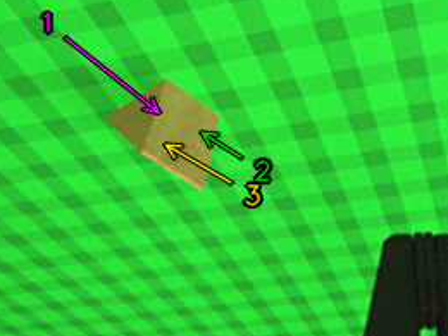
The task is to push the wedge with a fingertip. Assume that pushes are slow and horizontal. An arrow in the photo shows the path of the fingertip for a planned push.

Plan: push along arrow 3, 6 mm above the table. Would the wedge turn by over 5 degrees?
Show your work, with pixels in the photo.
The push goes from [231, 182] to [166, 145].
In the photo, it goes mostly left.
The center of mass is at [165, 134]. Projected to the push's height, it's at [169, 121].
The push's line passes below the center of mass.
Pushing left, below the center of mass, turns it clockwise.
Answer: Yes.
